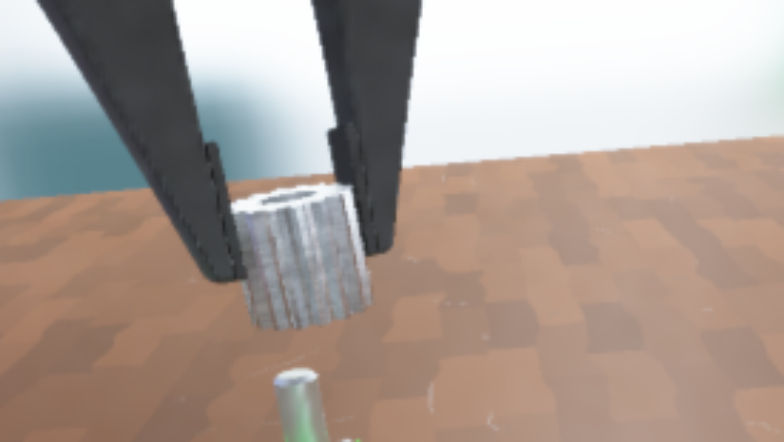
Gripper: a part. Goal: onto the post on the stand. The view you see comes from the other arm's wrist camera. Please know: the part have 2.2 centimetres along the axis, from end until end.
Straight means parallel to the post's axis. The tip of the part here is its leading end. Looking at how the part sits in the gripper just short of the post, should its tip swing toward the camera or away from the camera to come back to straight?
Its tip should swing 3° toward the camera.
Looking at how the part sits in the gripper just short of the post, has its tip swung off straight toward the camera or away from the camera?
Its tip has swung 3° away from the camera.
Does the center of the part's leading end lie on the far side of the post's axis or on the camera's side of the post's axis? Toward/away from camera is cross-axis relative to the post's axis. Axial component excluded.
Camera's side
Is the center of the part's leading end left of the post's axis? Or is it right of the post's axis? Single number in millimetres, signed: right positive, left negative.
+6.2
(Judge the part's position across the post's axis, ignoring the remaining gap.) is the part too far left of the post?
no
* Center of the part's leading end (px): [313, 311]
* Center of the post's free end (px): [294, 373]
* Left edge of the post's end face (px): [277, 376]
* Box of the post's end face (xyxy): [277, 369, 310, 378]
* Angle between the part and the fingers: 8 deg
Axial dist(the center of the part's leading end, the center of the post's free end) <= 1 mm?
No
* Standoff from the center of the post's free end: 14.4 mm
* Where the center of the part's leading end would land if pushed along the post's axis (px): [325, 380]
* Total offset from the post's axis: 11.4 mm
